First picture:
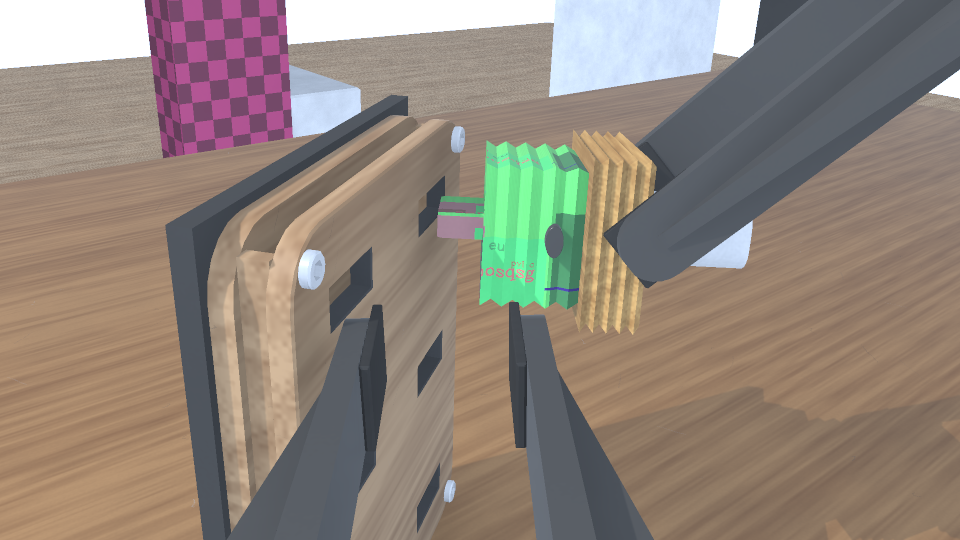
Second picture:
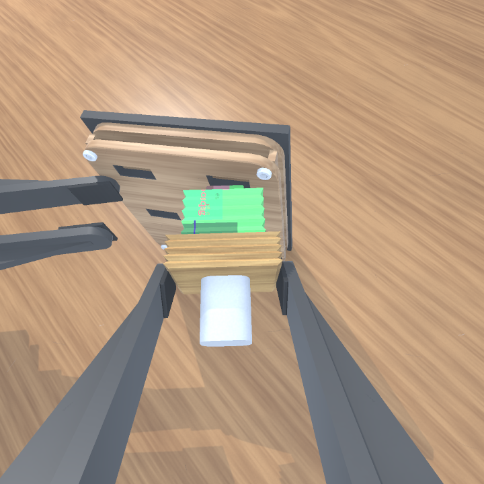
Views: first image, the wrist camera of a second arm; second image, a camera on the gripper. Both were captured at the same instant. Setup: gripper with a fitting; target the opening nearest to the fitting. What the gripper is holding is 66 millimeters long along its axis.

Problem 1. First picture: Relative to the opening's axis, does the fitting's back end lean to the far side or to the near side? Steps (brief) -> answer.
If it were straight, the fitting would be seen about 74° from end-on
It's seen about 88° from end-on
Its back end leans 88 - 74 = 14° to the far side, so its tip points to the near side
=> far side
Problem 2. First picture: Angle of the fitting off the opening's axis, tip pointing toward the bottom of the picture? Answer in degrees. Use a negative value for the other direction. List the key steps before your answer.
Tip at (439, 215)
30 mm back along its center line: (575, 222)
If it were straight, that would be at (574, 232)
The difference has a component of 9.8 px toward the top of the picture
At about 4.63 px/mm, that's 9.8 / 4.63 = 2.1 mm
Its back end leans asin(2.1 / 30) = 4° that way, so its tip points toward the bottom of the picture
=> 4
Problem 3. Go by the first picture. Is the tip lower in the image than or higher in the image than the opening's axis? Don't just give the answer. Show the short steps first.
Tip at (439, 215), opening at (432, 205)
Gap along the axis ≈ 2.1 mm
Pushed straight in, it lands at (430, 214)
Its miss has a component of 9.6 px toward the bottom of the picture
Scale that way ≈ 4.54 px/mm
Offset = 9.6 / 4.54 = 2.1 mm
=> lower
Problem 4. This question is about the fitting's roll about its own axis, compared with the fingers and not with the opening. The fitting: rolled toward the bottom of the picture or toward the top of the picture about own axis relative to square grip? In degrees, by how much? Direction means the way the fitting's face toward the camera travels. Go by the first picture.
1° down
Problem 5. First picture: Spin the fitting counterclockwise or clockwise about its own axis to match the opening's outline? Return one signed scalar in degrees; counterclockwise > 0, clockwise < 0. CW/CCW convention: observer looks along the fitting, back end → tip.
7
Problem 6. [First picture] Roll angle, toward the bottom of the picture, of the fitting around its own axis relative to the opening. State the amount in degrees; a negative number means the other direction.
-7
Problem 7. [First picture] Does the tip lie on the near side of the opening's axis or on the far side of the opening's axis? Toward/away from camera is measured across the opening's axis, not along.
near side
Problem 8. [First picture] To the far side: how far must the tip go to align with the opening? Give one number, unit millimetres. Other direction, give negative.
0.7
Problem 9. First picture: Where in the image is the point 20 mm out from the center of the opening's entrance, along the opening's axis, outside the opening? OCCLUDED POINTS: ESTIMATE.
(520, 216)
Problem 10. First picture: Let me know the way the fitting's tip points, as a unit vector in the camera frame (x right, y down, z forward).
[-1.00, -0.05, -0.02]
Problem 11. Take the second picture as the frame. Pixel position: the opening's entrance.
(228, 183)
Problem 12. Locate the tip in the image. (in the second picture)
(225, 188)
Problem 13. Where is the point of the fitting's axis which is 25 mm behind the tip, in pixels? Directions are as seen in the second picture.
(225, 240)
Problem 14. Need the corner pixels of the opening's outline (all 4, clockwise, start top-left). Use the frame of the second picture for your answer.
(206, 175), (248, 180), (250, 190), (210, 185)
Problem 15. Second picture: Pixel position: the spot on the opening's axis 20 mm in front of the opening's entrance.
(217, 223)
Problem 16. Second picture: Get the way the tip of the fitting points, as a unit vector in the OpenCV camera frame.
[-0.03, -0.91, 0.41]
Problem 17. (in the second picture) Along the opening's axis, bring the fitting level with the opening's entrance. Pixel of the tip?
(226, 185)
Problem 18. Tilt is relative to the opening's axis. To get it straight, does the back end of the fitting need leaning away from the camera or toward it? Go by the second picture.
Away from the camera
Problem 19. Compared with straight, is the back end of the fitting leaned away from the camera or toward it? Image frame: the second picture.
Toward the camera
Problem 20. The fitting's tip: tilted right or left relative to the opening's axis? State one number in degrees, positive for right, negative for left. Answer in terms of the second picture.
-14
